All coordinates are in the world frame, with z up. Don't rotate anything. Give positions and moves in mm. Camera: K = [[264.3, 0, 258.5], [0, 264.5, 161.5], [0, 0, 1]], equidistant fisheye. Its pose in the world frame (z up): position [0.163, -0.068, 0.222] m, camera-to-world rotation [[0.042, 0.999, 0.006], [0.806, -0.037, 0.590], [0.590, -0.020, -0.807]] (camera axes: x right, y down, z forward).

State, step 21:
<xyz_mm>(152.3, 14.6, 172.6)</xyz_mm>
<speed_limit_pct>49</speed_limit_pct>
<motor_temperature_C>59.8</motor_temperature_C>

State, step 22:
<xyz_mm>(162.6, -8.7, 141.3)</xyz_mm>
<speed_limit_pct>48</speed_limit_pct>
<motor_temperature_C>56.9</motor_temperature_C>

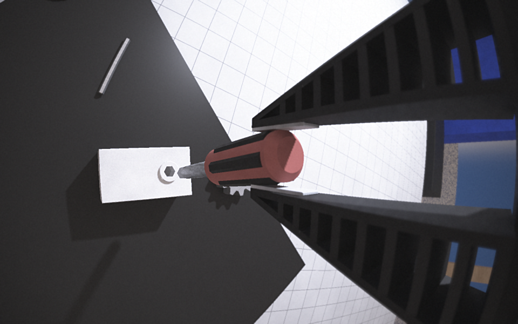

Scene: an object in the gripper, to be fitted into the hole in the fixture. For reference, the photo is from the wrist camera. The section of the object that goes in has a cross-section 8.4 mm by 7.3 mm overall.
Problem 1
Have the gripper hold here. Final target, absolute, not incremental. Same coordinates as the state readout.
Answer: (162.6, -8.7, 141.3)
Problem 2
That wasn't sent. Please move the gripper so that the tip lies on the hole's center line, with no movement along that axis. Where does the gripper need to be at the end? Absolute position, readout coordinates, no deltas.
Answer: (161.6, -11.8, 141.3)
